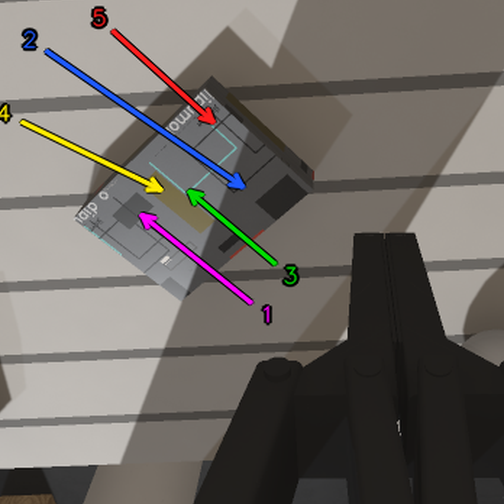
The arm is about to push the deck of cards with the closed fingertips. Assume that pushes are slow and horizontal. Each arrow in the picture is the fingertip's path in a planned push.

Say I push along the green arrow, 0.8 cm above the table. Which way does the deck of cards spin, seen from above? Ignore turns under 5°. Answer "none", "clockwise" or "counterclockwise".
none
